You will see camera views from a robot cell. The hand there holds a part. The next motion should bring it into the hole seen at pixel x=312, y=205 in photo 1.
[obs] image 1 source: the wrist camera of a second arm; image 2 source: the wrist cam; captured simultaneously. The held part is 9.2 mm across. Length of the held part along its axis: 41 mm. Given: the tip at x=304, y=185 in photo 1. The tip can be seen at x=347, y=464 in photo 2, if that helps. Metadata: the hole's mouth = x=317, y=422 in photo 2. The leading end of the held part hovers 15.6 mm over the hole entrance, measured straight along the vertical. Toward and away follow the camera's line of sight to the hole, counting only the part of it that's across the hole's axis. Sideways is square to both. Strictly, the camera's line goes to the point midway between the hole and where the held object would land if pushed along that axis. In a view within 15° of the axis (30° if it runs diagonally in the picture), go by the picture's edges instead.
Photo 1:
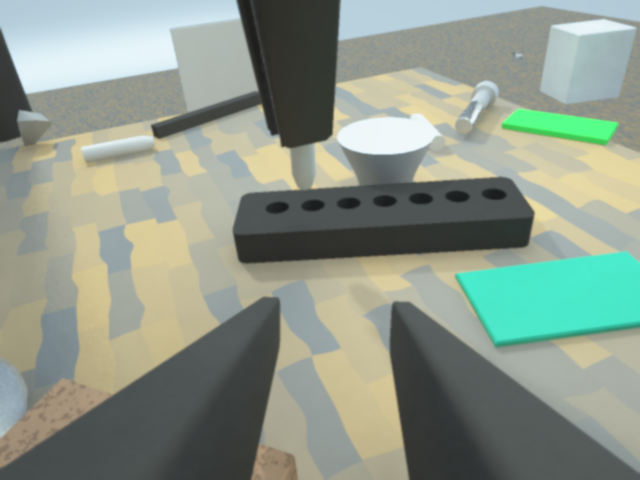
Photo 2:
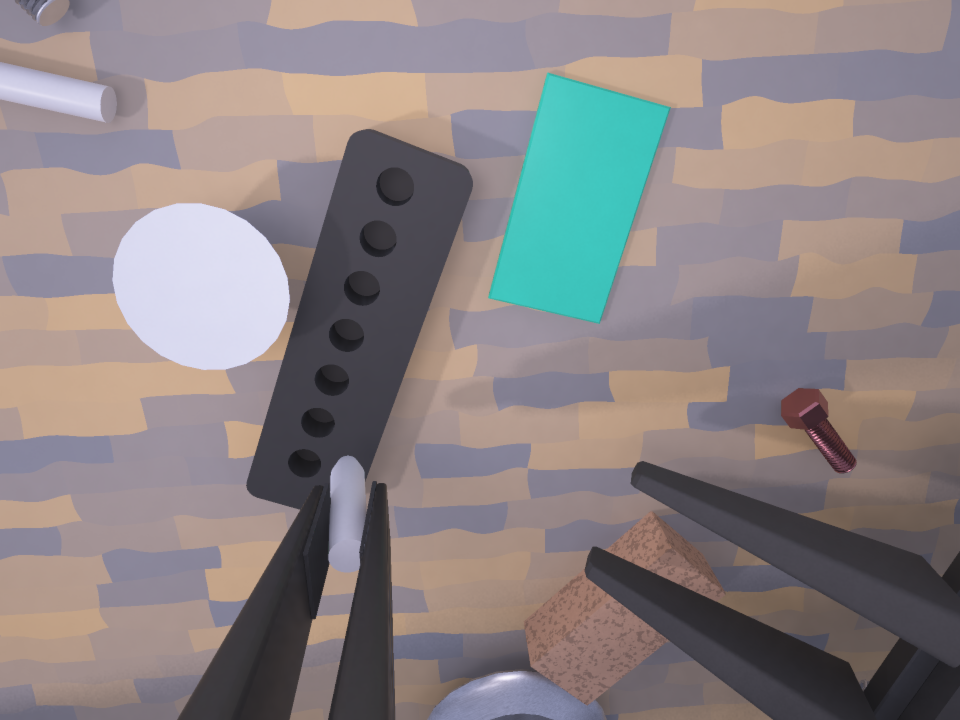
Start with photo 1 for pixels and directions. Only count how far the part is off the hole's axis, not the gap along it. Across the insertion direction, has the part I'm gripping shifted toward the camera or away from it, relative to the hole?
It has shifted toward the camera.
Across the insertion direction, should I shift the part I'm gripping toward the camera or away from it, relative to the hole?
I should shift it away from the camera.
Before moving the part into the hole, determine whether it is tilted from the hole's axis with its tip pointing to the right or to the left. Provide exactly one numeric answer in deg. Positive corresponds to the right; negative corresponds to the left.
-2
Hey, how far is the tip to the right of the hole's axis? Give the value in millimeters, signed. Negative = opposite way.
-2.4
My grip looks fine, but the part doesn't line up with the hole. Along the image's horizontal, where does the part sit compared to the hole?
To the left of it.
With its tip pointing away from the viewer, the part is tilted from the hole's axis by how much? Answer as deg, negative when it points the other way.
8
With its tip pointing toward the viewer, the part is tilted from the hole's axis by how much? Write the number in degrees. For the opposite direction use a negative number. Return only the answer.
-8
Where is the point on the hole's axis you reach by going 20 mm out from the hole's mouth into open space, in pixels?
x=308, y=161
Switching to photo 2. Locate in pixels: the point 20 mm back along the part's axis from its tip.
x=348, y=504
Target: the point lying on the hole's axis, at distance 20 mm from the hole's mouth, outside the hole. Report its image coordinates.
x=305, y=455
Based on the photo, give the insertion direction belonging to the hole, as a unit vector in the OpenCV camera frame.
[-0.05, -0.36, 0.93]
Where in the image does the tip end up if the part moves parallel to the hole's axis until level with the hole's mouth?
x=354, y=439
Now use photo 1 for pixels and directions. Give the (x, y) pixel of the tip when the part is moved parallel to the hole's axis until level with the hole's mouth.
x=308, y=220
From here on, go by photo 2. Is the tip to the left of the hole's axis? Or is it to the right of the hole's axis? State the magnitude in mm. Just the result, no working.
12.0 mm right
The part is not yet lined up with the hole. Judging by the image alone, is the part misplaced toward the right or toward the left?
Toward the right
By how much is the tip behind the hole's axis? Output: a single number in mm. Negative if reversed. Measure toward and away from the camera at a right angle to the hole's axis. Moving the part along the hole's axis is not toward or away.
1.8
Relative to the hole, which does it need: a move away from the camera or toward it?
toward
